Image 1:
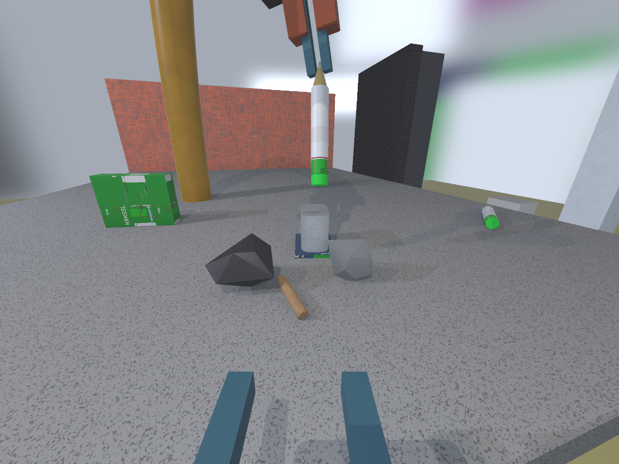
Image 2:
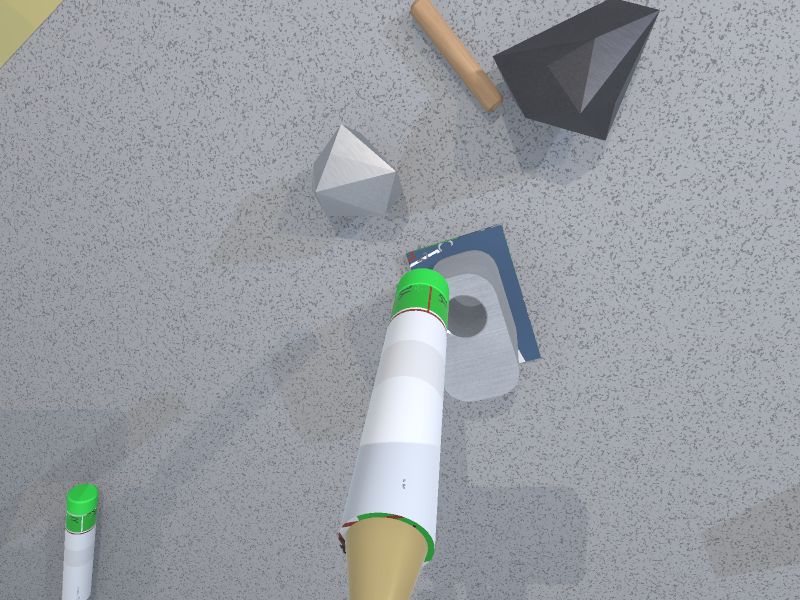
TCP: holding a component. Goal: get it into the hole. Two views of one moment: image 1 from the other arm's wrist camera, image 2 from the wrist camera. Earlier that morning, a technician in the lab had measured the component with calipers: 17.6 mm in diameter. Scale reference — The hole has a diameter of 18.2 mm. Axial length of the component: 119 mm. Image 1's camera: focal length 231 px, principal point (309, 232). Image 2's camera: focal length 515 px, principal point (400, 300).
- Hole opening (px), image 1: (313, 211)
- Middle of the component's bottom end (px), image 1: (319, 185)
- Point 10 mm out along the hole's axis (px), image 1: (313, 203)
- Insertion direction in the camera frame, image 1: [0.00, 0.94, 0.35]
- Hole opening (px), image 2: (464, 317)
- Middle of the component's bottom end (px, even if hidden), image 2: (423, 290)
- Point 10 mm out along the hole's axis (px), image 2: (462, 325)
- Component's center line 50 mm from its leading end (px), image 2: (409, 386)
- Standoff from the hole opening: 34 mm
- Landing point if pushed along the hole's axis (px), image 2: (435, 266)
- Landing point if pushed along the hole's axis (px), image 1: (319, 217)
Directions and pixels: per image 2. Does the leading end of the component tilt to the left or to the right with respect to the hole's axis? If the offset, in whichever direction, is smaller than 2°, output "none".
Left
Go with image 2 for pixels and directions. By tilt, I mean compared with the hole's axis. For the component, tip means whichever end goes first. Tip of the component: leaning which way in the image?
Left
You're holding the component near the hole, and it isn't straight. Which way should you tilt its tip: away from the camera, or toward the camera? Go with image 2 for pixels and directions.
away
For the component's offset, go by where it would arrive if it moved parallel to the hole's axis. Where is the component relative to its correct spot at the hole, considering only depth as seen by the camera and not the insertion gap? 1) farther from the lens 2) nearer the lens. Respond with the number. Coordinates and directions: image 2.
2
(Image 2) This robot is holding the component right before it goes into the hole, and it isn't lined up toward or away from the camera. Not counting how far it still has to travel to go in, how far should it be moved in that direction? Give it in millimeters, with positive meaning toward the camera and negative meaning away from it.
-17 mm
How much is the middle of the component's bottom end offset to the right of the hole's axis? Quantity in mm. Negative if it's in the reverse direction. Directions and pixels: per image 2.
-18
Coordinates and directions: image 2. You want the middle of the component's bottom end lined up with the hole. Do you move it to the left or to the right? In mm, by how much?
Right, 18 mm
